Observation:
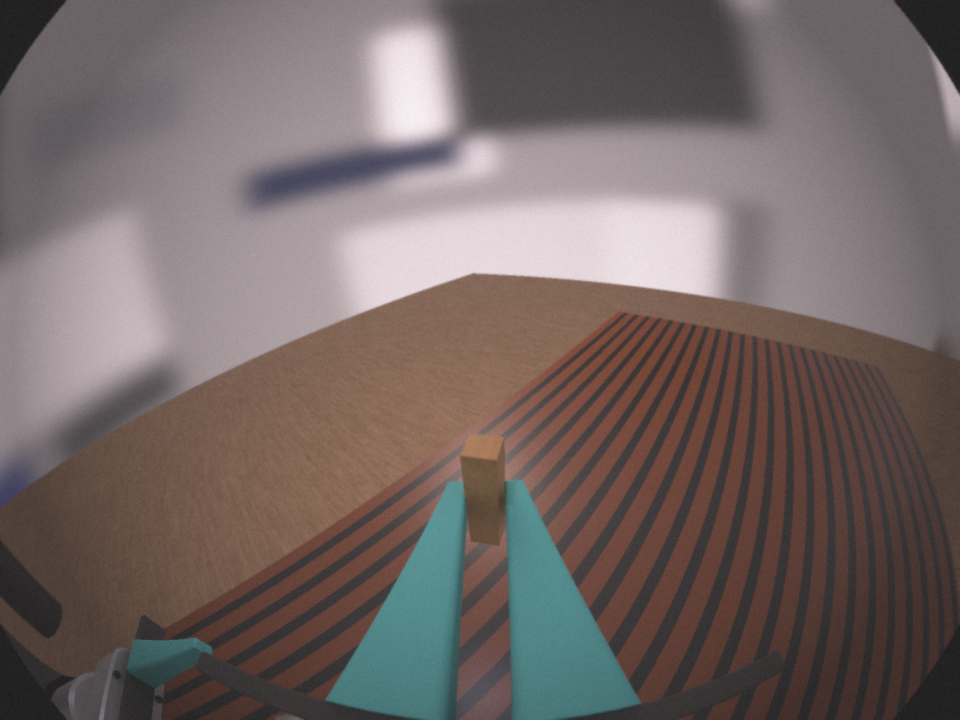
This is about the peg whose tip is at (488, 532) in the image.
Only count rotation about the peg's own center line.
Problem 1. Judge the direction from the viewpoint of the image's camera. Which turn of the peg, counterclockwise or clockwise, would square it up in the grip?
Counterclockwise
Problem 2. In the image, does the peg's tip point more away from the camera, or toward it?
Away
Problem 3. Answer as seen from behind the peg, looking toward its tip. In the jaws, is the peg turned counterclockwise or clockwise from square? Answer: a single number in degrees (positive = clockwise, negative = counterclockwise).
12.9
